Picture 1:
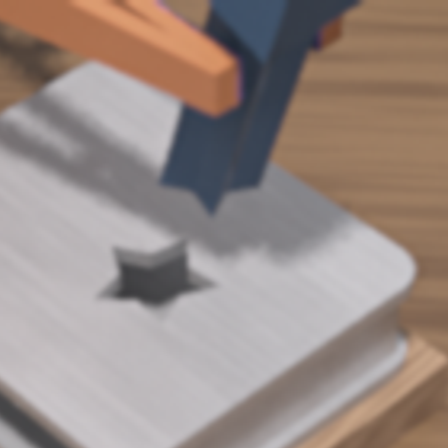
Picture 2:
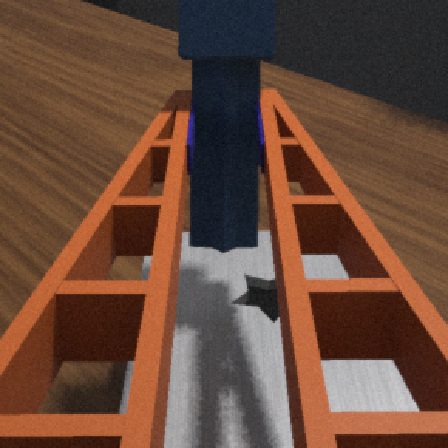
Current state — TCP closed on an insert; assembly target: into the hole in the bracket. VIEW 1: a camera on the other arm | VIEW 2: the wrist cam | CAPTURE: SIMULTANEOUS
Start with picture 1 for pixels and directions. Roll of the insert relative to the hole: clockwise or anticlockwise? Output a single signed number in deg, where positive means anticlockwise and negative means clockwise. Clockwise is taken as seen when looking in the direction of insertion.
-1

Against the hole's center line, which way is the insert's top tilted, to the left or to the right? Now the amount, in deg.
11° right

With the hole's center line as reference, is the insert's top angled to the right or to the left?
right

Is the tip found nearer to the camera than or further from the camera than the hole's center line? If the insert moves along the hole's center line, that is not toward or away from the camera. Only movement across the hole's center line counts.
further

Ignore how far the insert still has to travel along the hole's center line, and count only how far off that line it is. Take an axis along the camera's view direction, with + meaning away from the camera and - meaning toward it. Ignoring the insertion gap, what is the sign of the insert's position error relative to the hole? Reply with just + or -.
+

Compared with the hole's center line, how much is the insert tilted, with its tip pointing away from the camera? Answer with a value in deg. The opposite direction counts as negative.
15

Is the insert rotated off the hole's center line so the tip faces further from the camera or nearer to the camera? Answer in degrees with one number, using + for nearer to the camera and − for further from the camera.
-15
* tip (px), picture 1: [207, 172]
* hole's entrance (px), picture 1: [154, 278]
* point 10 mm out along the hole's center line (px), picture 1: [152, 223]
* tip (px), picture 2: [223, 244]
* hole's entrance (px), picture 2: [270, 294]
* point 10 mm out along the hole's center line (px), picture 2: [271, 255]
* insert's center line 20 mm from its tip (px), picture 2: [224, 150]
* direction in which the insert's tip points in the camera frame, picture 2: [-0.01, 1.00, 0.02]
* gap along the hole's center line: 12.9 mm
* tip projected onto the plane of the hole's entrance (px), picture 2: [224, 294]
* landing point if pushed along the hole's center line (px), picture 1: [208, 244]

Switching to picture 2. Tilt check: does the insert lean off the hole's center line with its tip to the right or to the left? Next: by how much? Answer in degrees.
1° left

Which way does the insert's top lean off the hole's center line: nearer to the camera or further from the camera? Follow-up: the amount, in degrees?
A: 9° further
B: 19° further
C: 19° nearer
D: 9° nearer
B

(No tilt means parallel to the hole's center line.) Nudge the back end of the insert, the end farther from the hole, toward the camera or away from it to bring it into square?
Toward the camera
